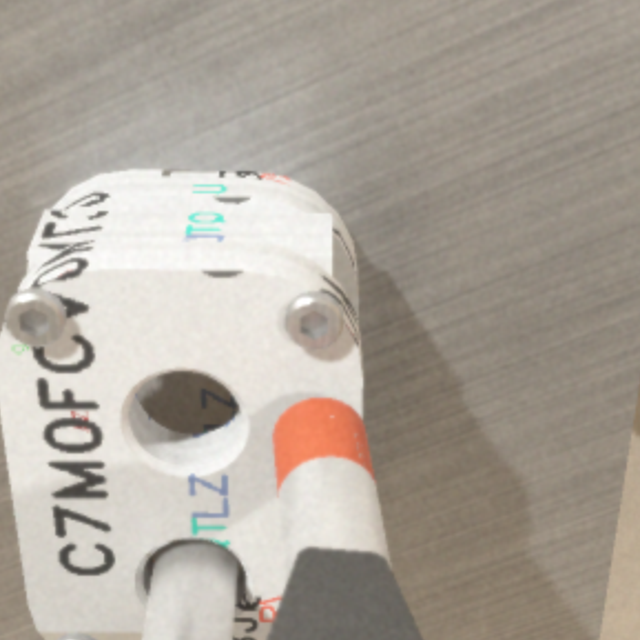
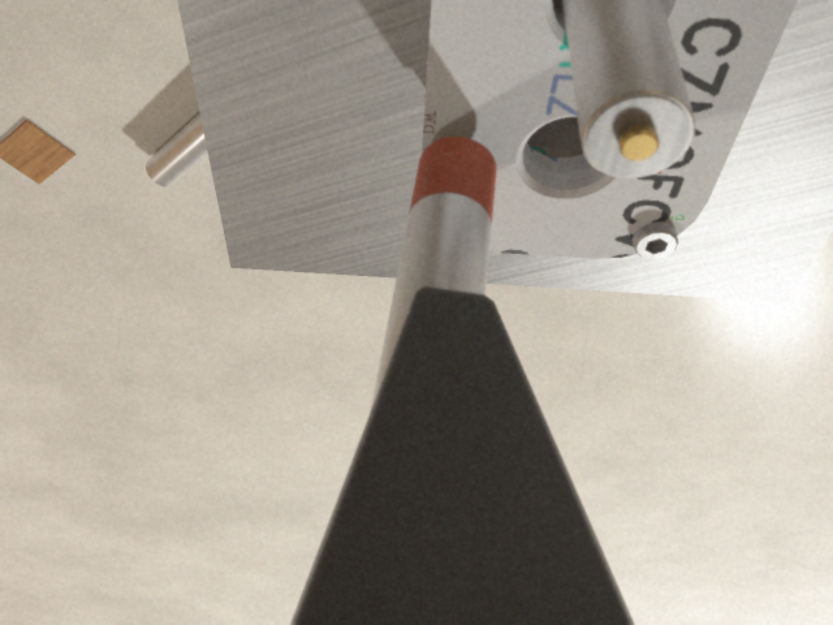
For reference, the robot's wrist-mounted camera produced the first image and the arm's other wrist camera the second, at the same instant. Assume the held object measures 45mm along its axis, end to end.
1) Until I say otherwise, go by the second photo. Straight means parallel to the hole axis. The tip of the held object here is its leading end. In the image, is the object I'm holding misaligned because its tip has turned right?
Yes
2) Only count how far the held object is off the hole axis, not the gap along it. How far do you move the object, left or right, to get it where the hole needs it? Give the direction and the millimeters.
15.1 mm right
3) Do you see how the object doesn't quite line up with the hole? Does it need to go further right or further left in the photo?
It needs to go further right.
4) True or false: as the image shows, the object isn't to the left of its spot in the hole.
False
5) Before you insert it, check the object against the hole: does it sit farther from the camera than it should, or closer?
Closer
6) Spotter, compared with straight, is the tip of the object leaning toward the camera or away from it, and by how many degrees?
Away from the camera, 3°
